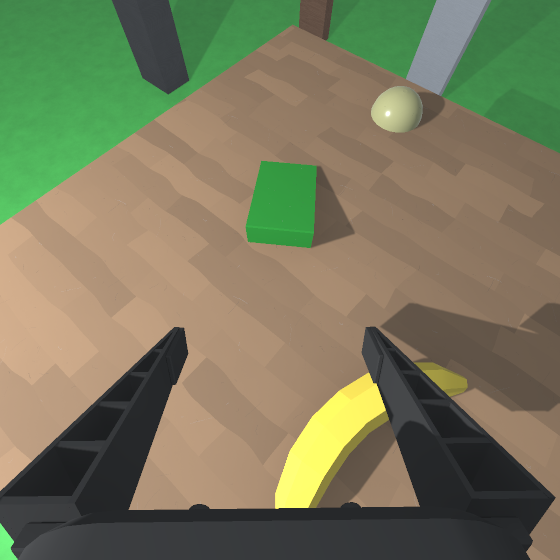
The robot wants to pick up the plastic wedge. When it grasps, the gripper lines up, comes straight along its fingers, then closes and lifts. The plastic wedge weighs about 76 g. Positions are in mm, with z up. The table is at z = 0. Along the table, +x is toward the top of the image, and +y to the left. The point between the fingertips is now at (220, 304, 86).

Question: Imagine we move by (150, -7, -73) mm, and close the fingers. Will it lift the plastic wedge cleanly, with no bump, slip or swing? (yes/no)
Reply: yes
